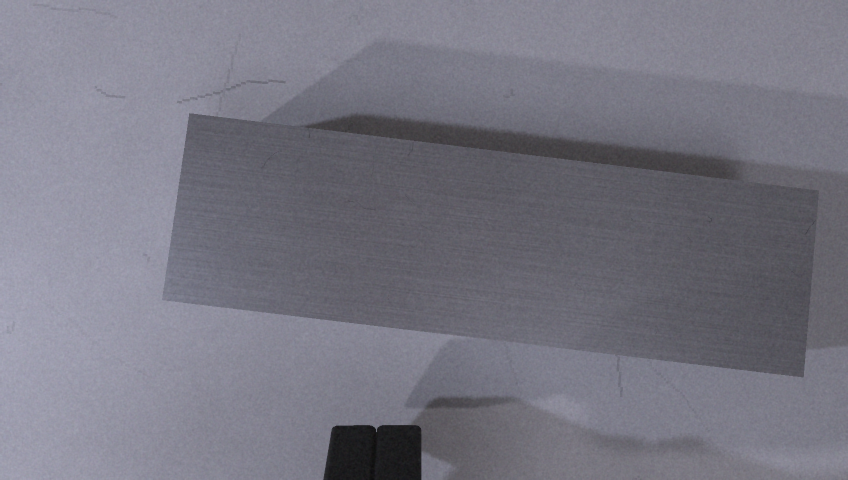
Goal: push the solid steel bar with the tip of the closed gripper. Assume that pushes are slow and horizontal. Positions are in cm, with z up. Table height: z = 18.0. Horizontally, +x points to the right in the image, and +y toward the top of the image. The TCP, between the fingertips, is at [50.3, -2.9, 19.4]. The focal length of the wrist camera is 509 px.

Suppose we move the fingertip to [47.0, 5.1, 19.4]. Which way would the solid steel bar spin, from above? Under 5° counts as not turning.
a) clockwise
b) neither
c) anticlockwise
a

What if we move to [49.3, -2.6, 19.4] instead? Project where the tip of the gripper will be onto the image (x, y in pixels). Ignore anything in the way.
[338, 429]
